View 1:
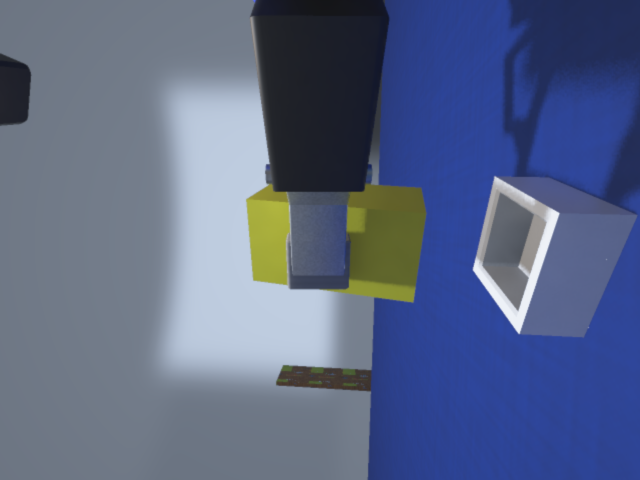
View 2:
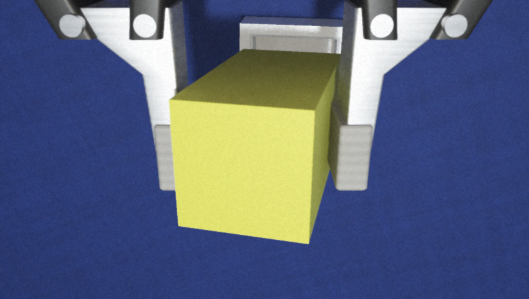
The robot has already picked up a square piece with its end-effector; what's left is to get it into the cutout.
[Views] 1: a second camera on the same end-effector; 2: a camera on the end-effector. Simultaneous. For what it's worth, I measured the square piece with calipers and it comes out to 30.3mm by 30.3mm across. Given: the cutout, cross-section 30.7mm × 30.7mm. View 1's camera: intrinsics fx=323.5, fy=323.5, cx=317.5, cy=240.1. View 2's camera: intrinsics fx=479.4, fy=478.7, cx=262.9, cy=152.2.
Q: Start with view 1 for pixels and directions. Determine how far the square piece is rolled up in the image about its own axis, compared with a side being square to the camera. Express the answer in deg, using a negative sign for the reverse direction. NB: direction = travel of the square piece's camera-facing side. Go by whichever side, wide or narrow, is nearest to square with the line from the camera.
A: -22.5

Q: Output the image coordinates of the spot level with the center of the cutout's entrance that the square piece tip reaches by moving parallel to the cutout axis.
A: [506, 244]

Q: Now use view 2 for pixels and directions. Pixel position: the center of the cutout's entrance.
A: [292, 80]

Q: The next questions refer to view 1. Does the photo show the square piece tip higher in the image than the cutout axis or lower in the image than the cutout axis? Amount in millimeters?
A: 1.5 mm higher

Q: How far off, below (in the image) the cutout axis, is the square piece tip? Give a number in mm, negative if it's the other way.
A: -1.5

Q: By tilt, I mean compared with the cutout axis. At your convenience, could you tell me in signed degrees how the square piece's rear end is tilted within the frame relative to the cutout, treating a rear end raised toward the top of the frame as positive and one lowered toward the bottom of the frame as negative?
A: +4.0°

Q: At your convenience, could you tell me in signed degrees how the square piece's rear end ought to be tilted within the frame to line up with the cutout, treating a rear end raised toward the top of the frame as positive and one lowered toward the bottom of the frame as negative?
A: -4.0°

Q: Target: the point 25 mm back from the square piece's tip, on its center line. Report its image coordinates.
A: [346, 234]

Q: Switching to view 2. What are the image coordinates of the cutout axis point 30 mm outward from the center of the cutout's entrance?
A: [290, 104]

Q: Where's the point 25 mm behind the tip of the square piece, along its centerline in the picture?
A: [272, 125]

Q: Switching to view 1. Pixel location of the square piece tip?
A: [417, 241]

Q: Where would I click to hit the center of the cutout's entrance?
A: [505, 248]

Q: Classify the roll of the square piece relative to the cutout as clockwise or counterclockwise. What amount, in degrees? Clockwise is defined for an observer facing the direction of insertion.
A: 1.3 degrees counterclockwise

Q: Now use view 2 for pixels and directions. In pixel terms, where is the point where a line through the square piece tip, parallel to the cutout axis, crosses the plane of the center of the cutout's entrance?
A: [292, 75]

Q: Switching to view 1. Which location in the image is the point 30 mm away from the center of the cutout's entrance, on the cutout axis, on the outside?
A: [416, 245]

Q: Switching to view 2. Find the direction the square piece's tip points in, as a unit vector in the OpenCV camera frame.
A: [0.24, -0.38, 0.89]

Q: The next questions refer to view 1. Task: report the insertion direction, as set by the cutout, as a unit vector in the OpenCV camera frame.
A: [1.00, 0.03, -0.07]

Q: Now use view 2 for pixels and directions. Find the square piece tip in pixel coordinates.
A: [290, 99]

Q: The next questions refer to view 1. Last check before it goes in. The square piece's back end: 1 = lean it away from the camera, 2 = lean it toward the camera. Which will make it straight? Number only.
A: 2

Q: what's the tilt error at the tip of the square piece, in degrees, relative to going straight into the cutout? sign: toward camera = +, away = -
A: +8.6°

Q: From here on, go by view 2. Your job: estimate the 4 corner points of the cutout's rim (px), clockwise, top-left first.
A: [252, 36], [337, 40], [330, 120], [251, 116]

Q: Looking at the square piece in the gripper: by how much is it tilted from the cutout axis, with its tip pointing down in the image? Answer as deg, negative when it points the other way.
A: 0.2
